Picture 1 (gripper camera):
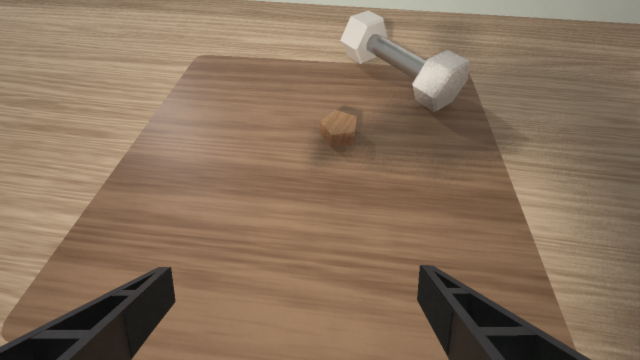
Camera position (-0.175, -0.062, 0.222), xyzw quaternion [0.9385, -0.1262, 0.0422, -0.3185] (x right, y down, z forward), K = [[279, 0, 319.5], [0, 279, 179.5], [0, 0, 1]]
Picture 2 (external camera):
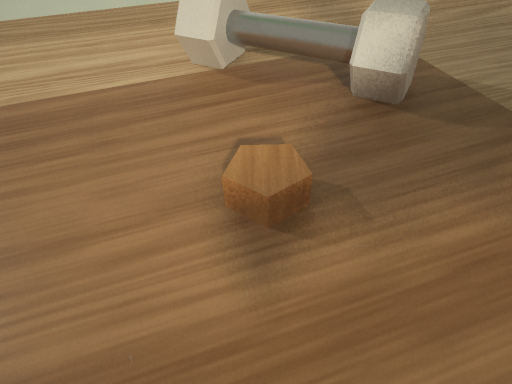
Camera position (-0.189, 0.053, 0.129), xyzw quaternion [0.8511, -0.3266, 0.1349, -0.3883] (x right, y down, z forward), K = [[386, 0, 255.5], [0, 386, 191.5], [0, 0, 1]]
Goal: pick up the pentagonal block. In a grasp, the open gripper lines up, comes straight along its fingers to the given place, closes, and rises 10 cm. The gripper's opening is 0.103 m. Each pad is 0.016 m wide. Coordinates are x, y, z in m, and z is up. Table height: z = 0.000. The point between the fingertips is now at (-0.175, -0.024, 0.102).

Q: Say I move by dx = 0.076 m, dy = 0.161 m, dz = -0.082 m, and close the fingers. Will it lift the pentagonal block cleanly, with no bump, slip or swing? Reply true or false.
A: false

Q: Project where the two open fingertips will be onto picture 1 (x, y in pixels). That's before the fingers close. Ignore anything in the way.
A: (290, 136) and (389, 136)

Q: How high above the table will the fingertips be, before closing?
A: 0.020 m
